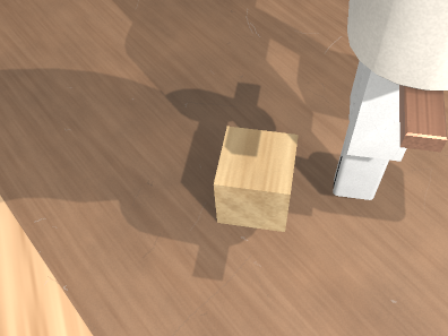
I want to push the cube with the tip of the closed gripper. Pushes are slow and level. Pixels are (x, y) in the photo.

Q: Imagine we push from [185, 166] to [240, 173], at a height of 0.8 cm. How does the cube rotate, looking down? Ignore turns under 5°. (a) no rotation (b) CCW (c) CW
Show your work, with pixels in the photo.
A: In the photo, it goes mostly right.
The center of mass is at [256, 180]. Projected to the push's height, it's at [256, 190].
The push's line passes above the center of mass.
Pushing right, above the center of mass, turns it clockwise.
Answer: c
